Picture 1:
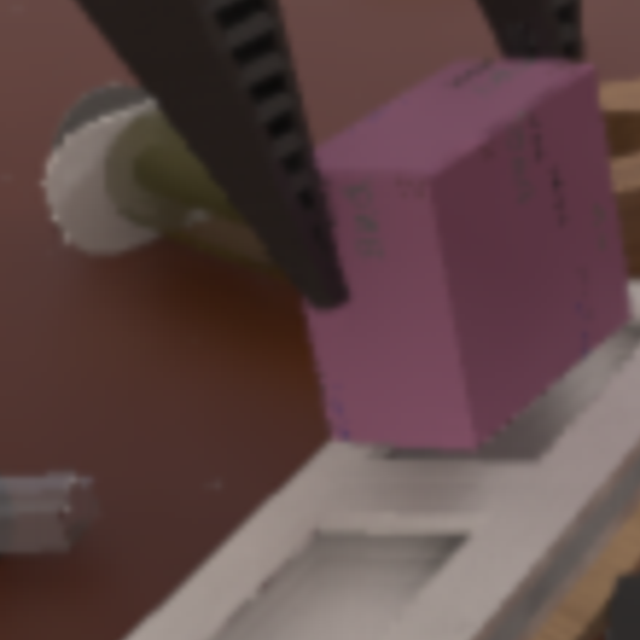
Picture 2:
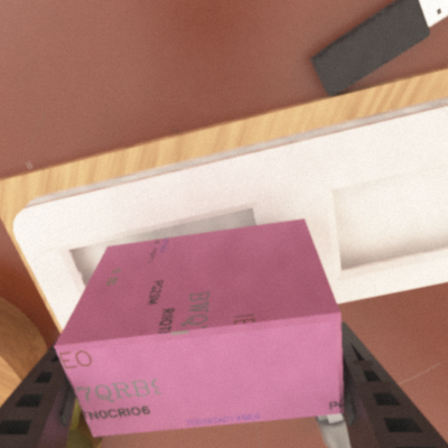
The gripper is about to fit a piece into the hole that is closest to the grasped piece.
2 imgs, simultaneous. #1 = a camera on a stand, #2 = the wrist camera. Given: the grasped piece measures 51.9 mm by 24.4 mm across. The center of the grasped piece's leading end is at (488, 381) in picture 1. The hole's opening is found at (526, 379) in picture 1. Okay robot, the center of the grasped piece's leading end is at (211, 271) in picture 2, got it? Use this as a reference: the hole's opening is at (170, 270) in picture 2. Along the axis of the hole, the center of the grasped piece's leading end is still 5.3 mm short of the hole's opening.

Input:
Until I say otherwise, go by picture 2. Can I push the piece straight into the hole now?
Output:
No. Swing the piece's rear end 2.3° right, pivoting on its leading end. Roll it 4.0° counterclockwise, as seen from its rear end. Shift the piece 11 mm left and 4 mm away from the camera. Then slide it straight in.
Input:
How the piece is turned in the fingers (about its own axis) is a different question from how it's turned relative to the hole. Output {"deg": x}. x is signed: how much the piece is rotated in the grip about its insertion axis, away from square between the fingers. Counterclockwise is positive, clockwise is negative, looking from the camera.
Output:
{"deg": 9.7}
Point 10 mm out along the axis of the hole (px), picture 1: (514, 321)
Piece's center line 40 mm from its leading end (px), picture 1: (445, 133)
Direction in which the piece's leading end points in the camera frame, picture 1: [0.10, 0.90, 0.42]
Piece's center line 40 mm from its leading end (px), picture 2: (204, 372)
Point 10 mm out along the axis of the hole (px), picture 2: (168, 289)
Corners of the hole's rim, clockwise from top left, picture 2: (66, 251), (253, 209), (269, 288), (99, 323)
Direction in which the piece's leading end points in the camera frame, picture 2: [0.03, -0.49, 0.87]
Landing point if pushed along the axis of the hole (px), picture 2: (211, 261)
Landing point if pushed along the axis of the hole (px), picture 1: (495, 412)
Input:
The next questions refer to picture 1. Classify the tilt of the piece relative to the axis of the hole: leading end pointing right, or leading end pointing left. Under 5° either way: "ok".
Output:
ok
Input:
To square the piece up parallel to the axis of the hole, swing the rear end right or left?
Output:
Left
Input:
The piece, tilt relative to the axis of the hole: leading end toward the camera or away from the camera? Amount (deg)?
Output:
Toward, 1.5°
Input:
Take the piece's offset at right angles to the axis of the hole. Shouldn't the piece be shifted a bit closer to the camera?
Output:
No
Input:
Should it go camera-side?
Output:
No.
